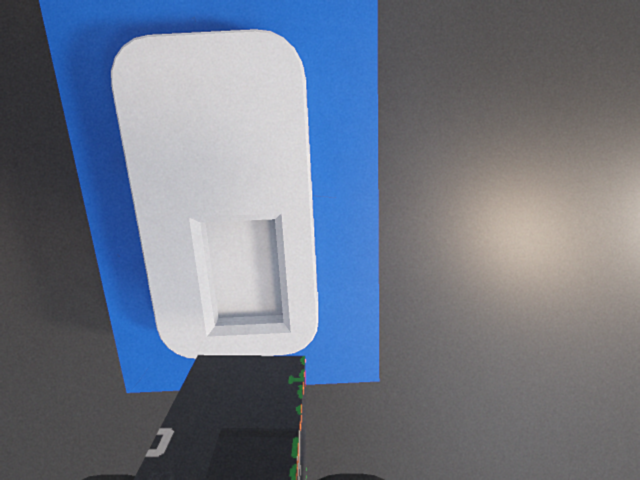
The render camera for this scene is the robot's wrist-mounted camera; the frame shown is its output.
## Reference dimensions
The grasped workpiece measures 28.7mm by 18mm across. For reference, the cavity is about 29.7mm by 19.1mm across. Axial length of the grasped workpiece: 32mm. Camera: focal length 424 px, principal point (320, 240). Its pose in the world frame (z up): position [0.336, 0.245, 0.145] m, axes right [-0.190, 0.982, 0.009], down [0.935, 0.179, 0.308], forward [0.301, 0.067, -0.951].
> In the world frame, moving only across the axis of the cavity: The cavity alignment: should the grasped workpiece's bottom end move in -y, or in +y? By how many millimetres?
-y, 10.4 mm

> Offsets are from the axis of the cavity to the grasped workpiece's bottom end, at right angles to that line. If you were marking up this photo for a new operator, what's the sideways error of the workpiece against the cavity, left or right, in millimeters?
Right, 11.3 mm

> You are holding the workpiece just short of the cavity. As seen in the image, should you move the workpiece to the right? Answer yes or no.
No

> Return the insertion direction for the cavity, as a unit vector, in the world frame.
[0.00, 0.00, -1.00]

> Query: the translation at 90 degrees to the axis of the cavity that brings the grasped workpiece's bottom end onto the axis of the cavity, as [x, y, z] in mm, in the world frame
[-9.1, -10.4, 0.0]

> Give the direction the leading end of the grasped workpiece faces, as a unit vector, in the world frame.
[0.01, 0.02, -1.00]

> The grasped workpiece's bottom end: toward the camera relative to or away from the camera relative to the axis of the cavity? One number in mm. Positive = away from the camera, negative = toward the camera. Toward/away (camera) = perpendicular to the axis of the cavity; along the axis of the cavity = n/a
7.9

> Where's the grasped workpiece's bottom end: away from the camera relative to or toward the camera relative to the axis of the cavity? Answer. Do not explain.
Away

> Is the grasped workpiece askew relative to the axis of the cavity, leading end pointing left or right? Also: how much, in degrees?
Right, 1°

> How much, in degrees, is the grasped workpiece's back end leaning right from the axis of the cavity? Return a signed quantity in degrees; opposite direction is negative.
-1

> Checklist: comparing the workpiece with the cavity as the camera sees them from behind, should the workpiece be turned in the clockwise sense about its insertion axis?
No
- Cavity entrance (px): (242, 277)
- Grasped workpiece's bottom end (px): (255, 425)
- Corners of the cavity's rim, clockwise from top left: (198, 224), (274, 221), (283, 326), (213, 329)
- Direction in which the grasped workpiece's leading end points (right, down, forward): [0.01, -0.30, 0.95]
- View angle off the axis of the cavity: 25°
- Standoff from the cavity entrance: 41.0 mm
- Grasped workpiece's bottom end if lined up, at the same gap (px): (202, 372)
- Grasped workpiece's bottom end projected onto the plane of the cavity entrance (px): (276, 315)
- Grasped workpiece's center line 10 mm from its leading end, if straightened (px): (246, 472)
